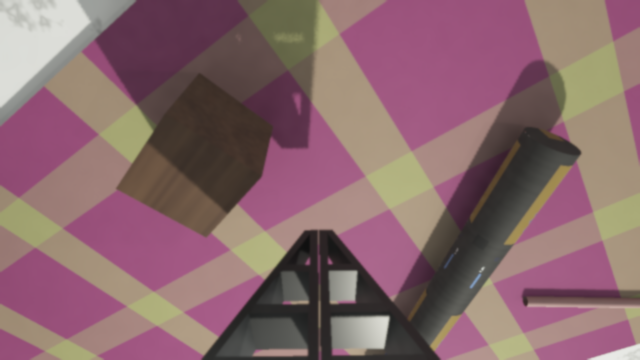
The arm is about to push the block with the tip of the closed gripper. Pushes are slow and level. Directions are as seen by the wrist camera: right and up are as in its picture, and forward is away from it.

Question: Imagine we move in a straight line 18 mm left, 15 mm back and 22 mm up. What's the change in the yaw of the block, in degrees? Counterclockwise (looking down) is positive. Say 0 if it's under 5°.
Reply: 29
